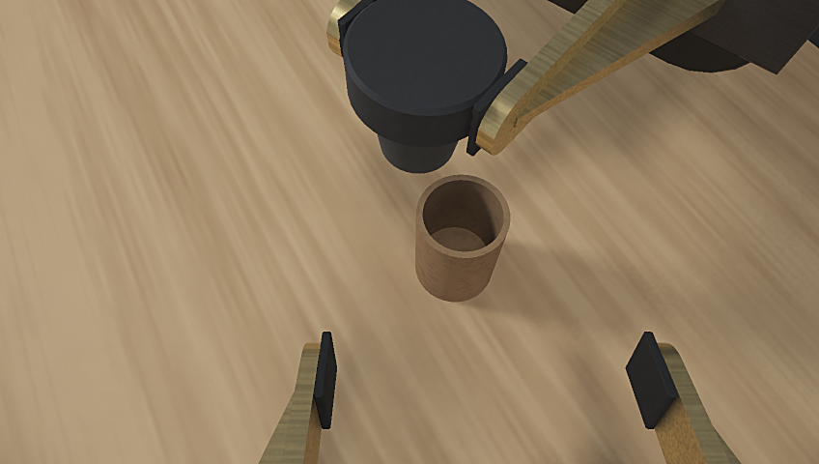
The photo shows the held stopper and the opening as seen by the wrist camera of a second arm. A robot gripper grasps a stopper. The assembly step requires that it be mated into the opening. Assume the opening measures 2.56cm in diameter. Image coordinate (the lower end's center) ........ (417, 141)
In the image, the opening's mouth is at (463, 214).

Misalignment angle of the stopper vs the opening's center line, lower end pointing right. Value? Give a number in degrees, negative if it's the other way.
-2
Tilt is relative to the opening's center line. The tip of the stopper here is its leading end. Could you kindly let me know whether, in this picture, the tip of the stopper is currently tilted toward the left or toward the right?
The tip is tilted toward the left.
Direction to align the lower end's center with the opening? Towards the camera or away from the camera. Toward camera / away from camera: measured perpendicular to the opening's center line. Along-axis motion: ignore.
Towards
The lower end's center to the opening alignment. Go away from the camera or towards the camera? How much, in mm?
Towards, 5.4 mm
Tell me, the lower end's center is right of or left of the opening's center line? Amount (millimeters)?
Left, 15.3 mm
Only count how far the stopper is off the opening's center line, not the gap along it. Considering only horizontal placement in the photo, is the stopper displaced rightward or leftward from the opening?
It's displaced leftward.
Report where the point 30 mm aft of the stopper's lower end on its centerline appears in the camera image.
(424, 63)
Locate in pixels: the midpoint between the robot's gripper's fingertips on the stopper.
(405, 89)
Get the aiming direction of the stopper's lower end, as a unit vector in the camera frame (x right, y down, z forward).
[-0.03, 0.43, 0.90]
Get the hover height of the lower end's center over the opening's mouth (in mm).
29.2 mm
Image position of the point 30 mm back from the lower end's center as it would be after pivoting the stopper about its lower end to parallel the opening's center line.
(419, 60)
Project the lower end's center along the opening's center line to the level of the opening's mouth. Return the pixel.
(416, 195)
